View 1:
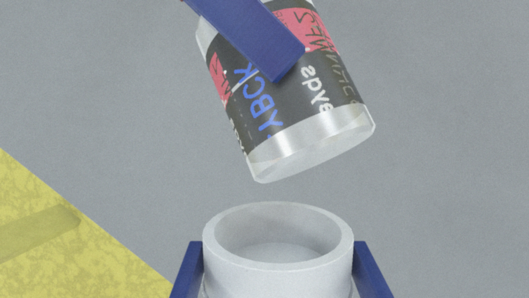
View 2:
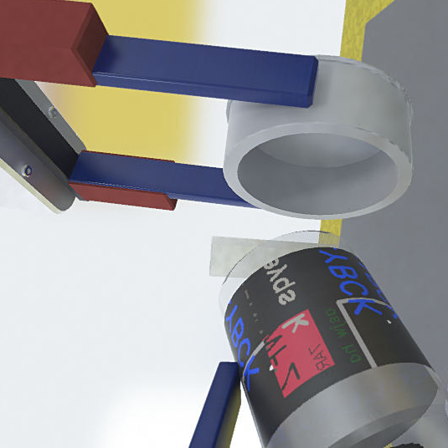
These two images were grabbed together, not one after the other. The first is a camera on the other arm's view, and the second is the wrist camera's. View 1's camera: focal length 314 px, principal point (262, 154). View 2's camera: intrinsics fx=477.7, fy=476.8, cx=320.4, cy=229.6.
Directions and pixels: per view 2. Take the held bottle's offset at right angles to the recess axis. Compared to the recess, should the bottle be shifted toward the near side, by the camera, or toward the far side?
Toward the near side, 16.4 mm.

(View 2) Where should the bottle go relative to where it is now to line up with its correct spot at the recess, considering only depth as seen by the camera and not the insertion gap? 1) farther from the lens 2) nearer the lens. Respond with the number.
2

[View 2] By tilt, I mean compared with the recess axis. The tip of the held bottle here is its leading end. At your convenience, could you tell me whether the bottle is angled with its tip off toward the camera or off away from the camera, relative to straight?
Away

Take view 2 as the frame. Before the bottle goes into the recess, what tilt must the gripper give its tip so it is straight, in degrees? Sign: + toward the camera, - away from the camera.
+25.8°

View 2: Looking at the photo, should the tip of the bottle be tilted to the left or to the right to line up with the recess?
To the right.

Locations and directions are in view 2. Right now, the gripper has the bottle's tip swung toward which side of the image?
Left

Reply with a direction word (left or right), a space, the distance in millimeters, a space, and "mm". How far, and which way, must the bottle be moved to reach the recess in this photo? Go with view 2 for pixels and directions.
right 9.3 mm

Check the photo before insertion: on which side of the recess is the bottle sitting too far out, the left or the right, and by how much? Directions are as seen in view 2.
The left, 9.3 mm

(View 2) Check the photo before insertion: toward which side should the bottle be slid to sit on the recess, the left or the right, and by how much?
The right, 9.3 mm
